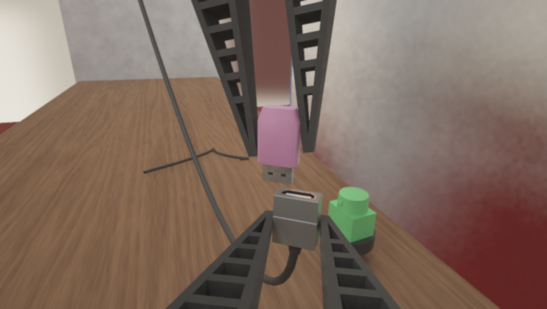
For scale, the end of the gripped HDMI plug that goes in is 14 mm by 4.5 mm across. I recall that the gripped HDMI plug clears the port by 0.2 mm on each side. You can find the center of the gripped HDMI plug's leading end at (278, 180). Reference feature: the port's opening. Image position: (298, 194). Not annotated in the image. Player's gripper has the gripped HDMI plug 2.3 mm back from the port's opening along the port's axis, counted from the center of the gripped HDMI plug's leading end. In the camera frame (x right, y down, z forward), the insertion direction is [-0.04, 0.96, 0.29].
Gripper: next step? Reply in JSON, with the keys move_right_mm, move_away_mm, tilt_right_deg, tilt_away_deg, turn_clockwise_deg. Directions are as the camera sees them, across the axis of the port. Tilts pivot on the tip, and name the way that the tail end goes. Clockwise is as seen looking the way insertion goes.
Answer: {"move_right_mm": 9.6, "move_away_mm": -8.7, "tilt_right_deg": 1, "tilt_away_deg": 4, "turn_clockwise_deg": 1}

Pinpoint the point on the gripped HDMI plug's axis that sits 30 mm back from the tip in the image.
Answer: (279, 118)

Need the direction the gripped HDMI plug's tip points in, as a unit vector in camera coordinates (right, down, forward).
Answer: [-0.02, 0.93, 0.36]

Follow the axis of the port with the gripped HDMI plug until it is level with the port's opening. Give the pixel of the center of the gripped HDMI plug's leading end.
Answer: (277, 185)

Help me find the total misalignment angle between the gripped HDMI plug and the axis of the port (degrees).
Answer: 4°
